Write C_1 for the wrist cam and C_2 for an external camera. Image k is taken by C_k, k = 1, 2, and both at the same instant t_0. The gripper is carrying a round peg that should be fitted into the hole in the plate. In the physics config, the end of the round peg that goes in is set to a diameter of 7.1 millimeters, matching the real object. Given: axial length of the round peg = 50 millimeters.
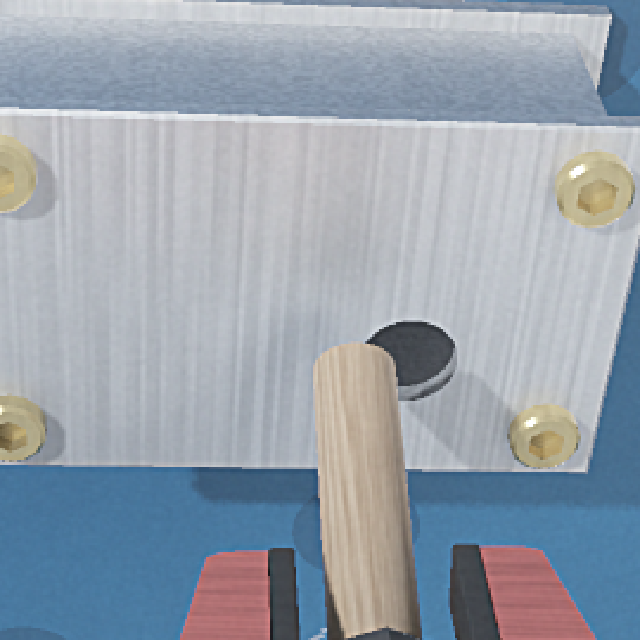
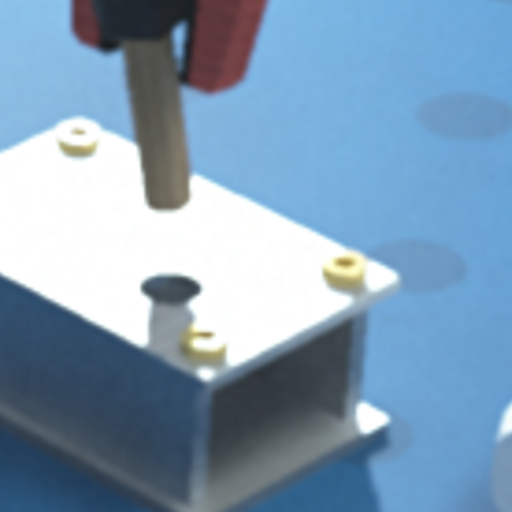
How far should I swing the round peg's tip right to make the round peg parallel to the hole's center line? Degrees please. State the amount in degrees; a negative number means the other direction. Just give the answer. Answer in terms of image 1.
-3
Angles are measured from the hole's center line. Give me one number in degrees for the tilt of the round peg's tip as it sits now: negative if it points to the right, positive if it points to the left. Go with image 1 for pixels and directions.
-3°
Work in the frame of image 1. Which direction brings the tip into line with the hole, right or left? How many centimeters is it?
right, 0.49 cm
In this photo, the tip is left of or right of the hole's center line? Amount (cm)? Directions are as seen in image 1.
left, 0.49 cm
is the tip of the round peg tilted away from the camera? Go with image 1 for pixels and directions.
no
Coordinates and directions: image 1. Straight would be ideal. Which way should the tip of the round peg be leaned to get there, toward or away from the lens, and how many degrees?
Away from the lens, 11°
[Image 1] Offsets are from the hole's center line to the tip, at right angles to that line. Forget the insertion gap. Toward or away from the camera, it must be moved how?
Away from the camera
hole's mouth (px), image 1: (408, 361)
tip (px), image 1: (354, 370)
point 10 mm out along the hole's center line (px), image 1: (420, 430)
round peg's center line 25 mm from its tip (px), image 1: (373, 619)
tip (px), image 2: (168, 199)
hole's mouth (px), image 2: (170, 287)
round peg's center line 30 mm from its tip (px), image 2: (144, 13)
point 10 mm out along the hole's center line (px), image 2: (173, 222)
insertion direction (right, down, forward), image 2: [0.01, 0.78, 0.63]
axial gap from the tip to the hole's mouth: 0.89 cm
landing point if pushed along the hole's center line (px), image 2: (165, 256)
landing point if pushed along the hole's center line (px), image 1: (345, 311)
